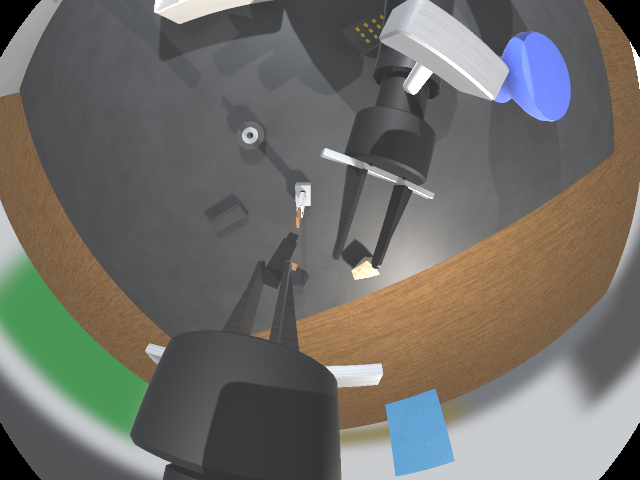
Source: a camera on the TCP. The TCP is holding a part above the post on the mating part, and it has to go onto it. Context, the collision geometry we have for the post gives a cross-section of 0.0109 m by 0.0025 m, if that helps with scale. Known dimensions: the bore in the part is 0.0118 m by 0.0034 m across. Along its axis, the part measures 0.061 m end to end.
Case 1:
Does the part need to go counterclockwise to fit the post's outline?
Yes
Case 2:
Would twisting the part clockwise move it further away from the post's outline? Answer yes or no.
Yes
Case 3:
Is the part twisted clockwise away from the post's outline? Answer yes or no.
Yes
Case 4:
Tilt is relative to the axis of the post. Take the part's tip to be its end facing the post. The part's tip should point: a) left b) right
a
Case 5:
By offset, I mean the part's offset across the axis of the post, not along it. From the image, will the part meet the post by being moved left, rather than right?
No
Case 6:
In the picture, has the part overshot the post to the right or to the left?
It has overshot to the left.
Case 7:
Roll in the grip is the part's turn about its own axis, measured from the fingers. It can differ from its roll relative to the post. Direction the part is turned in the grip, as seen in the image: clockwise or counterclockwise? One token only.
clockwise
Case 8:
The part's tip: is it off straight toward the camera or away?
Away, by 6°.
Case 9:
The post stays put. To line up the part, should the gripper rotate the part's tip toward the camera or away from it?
Rotate the tip 6° toward the camera.
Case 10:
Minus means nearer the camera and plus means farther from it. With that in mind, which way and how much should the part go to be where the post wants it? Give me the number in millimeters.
-7.7 mm
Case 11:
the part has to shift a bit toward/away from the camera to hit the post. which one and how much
toward, 7.7 mm
